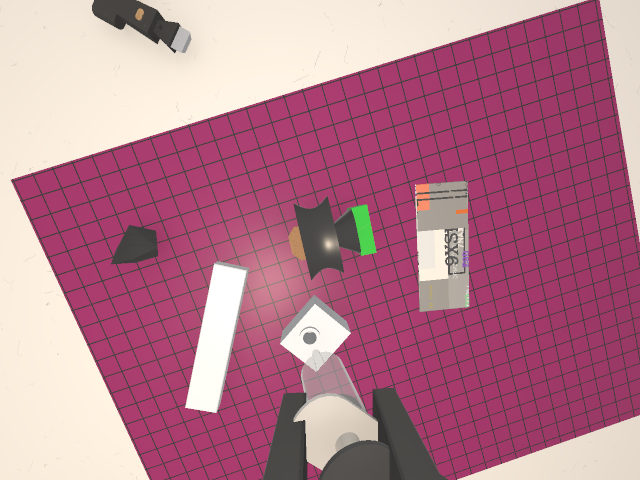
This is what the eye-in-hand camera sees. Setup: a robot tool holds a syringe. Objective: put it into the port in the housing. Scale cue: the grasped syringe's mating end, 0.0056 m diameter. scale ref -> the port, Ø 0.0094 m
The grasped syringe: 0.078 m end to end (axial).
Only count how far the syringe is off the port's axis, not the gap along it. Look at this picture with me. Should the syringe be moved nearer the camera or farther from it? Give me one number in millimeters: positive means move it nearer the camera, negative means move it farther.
-1.5 mm

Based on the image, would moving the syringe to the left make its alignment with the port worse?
No

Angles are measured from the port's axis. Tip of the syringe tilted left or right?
Left
